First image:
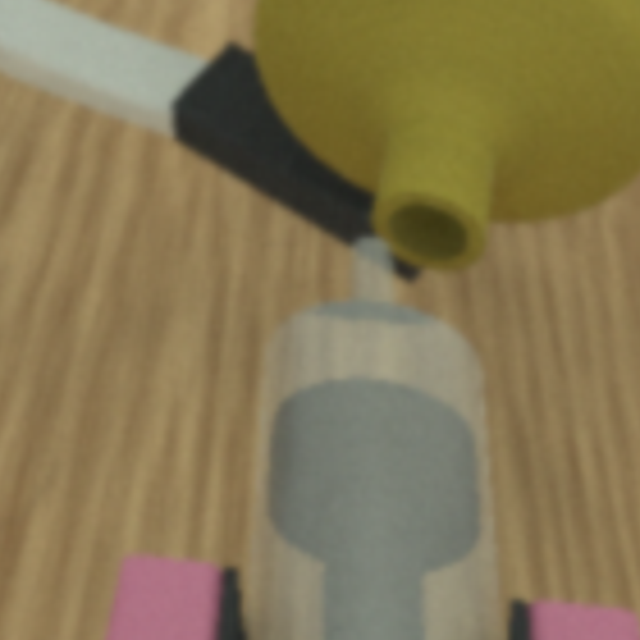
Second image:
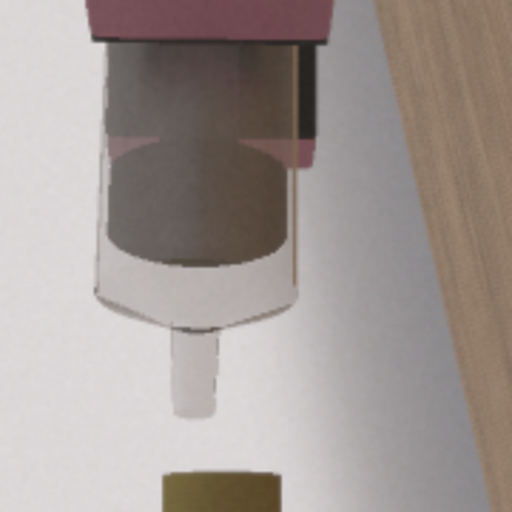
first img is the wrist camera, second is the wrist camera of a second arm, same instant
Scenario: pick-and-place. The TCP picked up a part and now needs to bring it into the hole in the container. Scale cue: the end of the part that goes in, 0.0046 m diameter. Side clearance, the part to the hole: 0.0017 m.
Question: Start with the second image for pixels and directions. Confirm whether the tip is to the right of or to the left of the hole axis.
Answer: left
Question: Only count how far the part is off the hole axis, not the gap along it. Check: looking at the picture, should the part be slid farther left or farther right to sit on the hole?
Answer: Farther right
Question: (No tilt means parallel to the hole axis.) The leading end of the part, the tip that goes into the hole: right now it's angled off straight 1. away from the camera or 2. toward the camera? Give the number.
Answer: 2
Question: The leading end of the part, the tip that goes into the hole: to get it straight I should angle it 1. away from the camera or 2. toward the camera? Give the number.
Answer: 1
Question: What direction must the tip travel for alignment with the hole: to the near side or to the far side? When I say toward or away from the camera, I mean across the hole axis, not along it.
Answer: far side
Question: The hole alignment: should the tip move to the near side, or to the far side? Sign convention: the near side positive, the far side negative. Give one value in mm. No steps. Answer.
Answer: -4.8
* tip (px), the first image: (371,250)
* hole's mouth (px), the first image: (428,232)
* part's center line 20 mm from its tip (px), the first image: (372,472)
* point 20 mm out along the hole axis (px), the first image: (398,433)
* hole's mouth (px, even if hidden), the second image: (221,475)
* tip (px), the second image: (193,413)
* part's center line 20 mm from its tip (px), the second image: (197,210)
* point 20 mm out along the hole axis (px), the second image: (221,264)
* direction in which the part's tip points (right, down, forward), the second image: [-0.01, 0.95, -0.33]
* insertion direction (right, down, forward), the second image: [0.00, 0.99, -0.16]
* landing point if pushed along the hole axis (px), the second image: (193,471)
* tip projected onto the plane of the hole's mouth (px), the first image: (380,204)
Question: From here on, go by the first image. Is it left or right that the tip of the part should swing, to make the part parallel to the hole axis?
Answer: right
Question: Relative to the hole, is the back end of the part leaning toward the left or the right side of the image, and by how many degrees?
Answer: Toward the right side, 10 degrees
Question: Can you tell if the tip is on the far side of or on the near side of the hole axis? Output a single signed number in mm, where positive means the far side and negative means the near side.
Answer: -2.1
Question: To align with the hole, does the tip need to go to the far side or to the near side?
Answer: far side
